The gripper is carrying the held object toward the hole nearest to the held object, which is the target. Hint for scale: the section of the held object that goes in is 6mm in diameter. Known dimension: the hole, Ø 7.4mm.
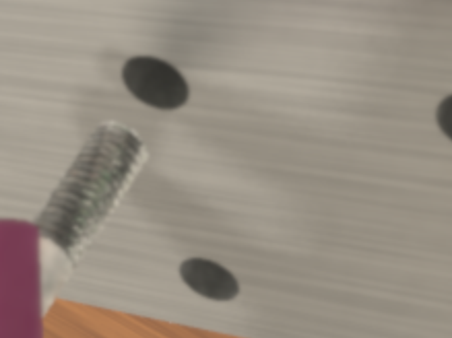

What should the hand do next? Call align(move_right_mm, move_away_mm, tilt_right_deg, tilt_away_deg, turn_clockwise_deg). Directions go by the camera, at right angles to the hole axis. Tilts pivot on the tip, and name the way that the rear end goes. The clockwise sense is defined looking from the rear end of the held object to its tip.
align(-0.1, -1.3, 3, -5, 0)
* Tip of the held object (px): [122, 141]
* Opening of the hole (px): [155, 83]
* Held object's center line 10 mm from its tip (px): [72, 216]
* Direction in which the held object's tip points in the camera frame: [0.50, -0.69, 0.52]
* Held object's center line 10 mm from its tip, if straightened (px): [80, 215]
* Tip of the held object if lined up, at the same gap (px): [125, 134]
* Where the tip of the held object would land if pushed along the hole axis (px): [152, 91]
